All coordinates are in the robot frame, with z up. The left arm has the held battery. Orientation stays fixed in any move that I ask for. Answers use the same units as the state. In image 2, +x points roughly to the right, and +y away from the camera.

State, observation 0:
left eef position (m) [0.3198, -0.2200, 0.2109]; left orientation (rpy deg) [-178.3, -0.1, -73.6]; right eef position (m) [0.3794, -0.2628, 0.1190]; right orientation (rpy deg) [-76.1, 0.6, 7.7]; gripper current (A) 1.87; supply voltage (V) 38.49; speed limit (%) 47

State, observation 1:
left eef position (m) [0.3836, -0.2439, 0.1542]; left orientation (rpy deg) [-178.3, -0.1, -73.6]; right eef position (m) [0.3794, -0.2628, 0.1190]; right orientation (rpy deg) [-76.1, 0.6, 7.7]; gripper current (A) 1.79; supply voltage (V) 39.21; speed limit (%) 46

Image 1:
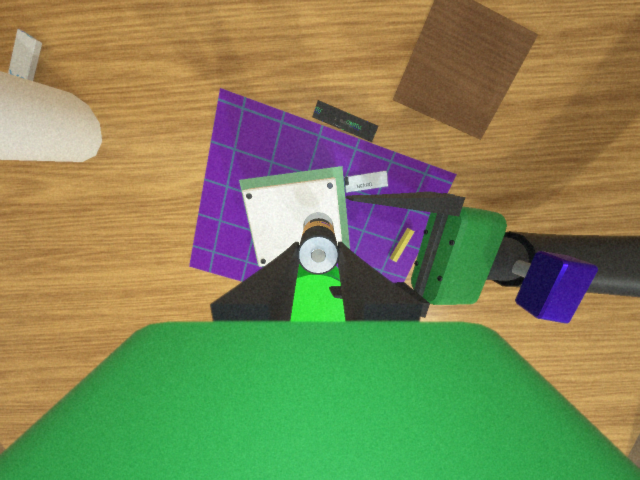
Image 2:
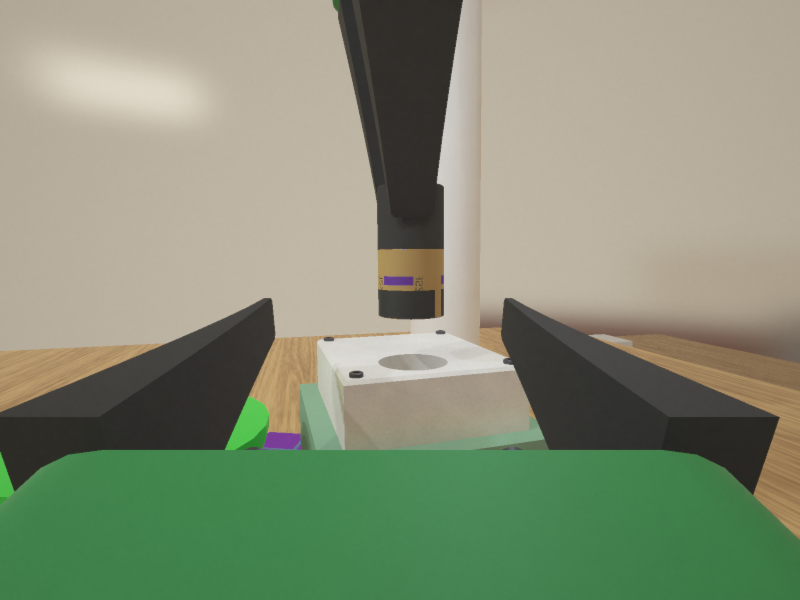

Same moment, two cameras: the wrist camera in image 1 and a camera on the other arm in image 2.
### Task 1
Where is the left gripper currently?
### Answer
[0.3836, -0.2439, 0.1542]
